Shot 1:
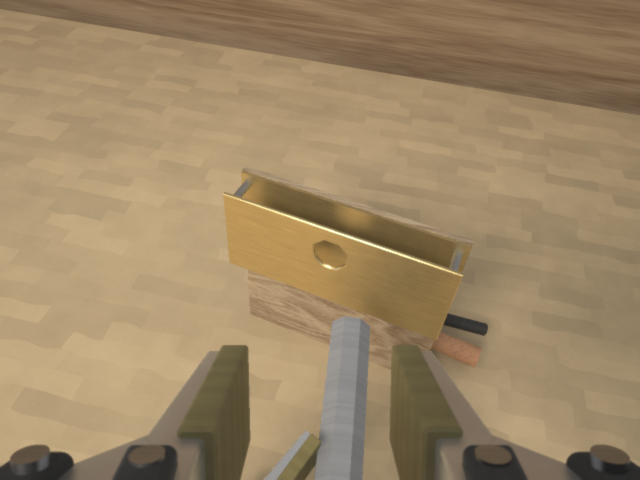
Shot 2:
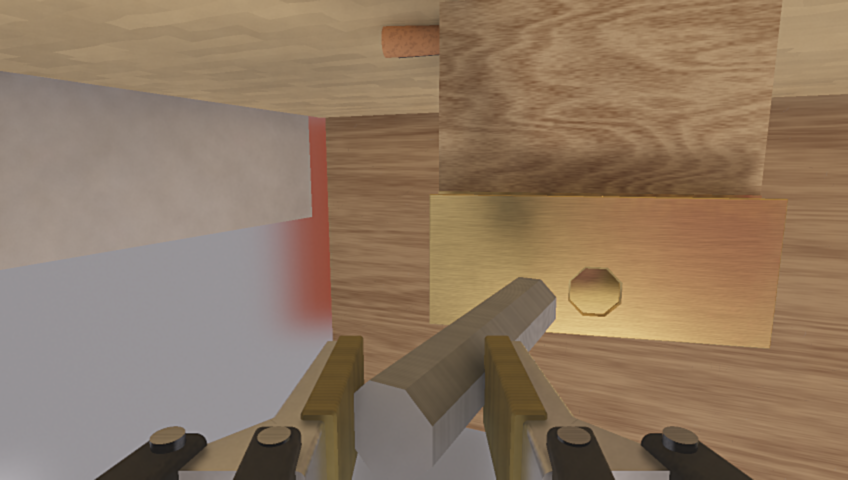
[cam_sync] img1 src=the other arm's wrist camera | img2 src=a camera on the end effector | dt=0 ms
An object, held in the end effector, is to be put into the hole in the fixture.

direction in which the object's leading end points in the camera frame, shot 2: [0.48, -0.15, 0.86]
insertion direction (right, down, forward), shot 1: [0.39, -0.65, 0.66]
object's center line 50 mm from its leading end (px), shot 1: [343, 417]
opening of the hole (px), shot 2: [594, 291]
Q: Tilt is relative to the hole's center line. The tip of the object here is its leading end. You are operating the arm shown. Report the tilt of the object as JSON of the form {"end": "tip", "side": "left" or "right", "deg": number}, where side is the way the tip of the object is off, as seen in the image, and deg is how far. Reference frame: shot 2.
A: {"end": "tip", "side": "right", "deg": 16}
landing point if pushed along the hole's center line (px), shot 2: [529, 279]
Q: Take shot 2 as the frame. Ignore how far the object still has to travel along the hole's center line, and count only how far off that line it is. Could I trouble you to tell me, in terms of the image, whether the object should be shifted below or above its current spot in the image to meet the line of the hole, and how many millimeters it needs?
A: Below, 4.3 mm
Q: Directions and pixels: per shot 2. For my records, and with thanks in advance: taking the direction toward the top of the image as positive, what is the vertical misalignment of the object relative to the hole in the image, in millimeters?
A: +4.3 mm
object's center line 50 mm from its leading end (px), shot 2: [476, 351]
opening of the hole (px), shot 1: [329, 255]
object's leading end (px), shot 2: [528, 304]
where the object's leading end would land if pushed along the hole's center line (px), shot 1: [374, 276]
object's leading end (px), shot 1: [350, 328]
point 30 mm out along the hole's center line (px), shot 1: [309, 291]
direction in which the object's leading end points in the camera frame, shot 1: [0.11, -0.71, 0.70]
